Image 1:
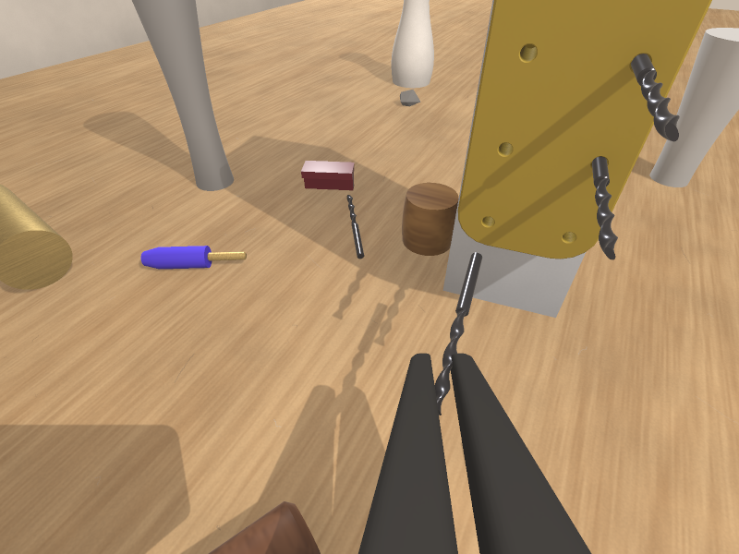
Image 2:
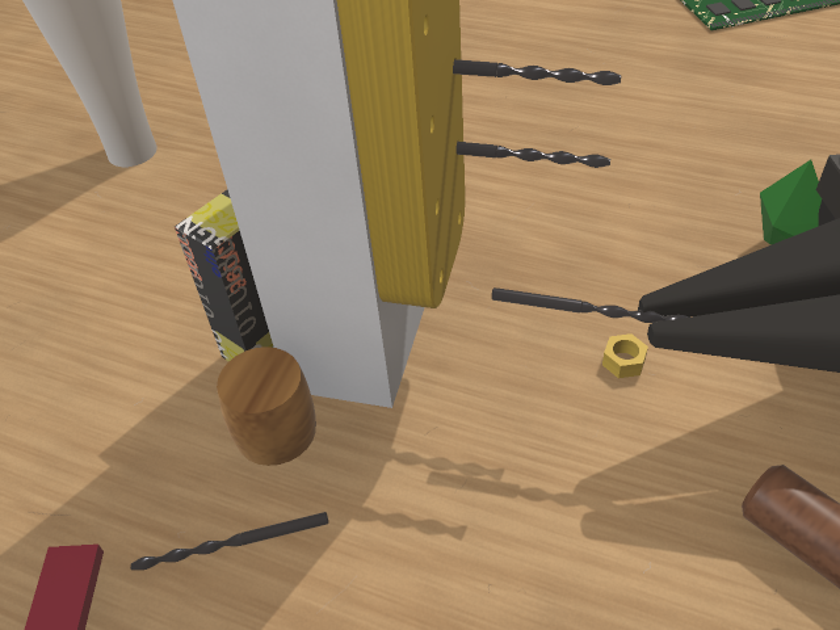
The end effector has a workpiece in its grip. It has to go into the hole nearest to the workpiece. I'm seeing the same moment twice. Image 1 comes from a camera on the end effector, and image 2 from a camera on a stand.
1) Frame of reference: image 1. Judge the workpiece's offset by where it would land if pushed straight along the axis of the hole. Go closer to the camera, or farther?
Closer.

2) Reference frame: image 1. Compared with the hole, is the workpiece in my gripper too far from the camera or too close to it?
It's too far from the camera.

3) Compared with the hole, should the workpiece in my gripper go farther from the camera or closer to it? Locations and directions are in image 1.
It should go closer to the camera.

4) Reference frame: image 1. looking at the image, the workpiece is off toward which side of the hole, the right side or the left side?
the left side

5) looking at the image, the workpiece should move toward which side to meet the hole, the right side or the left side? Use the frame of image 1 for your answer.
the right side
